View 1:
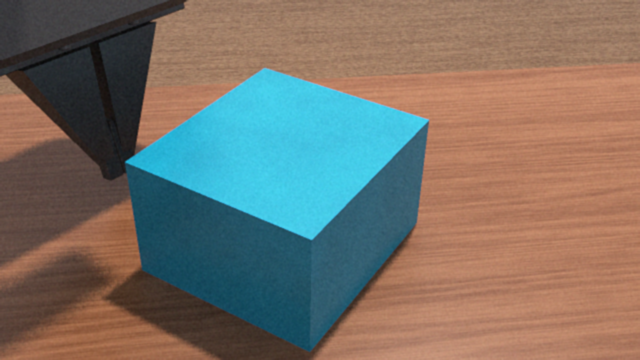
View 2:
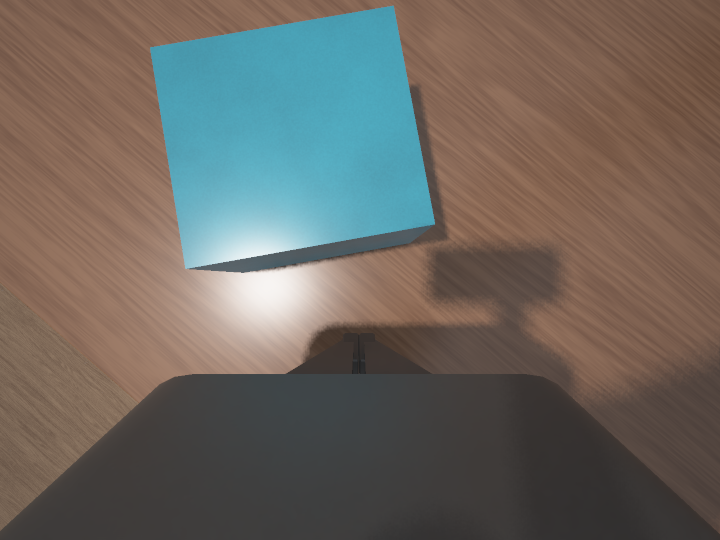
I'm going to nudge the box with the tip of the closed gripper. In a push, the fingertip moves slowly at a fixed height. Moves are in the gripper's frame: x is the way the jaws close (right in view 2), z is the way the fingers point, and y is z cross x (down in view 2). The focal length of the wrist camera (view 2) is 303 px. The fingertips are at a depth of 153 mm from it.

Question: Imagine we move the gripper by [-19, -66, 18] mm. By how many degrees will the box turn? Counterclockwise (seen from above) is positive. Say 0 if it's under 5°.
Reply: 0

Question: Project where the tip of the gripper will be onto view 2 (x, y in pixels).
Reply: [322, 205]

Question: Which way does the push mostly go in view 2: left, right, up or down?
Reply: up

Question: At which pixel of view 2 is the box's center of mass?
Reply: [304, 163]

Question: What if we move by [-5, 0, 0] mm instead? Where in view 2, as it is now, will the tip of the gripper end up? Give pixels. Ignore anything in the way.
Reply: [349, 339]

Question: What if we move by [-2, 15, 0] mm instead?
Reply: [355, 366]

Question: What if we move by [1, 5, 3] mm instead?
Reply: [360, 345]

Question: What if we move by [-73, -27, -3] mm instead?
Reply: [205, 289]

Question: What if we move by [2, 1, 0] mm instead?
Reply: [363, 341]

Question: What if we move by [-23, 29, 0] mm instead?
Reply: [315, 389]
